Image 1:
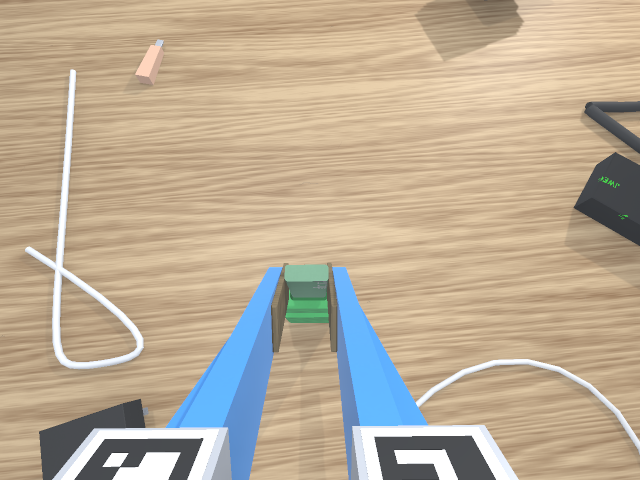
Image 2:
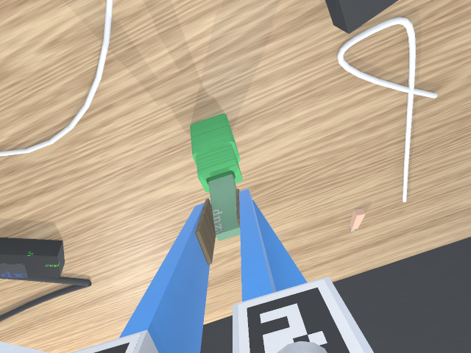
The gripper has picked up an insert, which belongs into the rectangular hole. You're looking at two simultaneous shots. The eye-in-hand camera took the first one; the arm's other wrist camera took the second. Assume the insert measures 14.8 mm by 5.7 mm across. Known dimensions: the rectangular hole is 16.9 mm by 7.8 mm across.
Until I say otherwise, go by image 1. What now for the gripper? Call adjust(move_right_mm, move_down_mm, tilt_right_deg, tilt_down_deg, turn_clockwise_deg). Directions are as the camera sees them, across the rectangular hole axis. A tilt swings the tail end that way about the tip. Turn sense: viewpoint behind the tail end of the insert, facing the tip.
adjust(0.0, 0.1, 0, 0, 0)

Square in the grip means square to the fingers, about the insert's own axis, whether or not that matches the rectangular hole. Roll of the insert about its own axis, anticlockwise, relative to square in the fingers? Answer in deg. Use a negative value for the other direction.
0

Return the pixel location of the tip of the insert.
(308, 290)

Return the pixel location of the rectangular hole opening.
(309, 291)

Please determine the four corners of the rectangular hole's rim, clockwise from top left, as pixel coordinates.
(290, 283), (328, 282), (328, 300), (289, 300)

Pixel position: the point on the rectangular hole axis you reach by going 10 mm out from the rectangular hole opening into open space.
(308, 287)

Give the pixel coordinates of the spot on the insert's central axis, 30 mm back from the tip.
(307, 276)

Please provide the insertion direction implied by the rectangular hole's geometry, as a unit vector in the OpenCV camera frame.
[-0.01, 0.30, 0.95]

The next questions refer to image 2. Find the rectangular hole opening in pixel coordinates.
(220, 178)

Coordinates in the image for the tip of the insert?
(221, 181)

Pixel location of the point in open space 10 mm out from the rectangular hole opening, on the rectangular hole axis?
(223, 190)

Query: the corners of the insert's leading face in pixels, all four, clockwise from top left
(207, 181), (232, 173), (234, 180), (210, 188)

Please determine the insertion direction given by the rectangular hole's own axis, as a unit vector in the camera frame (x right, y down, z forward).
[-0.17, -0.67, 0.73]

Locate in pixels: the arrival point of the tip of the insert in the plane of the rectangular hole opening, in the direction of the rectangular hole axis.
(220, 178)

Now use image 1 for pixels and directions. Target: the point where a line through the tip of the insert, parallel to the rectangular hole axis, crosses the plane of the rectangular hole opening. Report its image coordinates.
(309, 291)
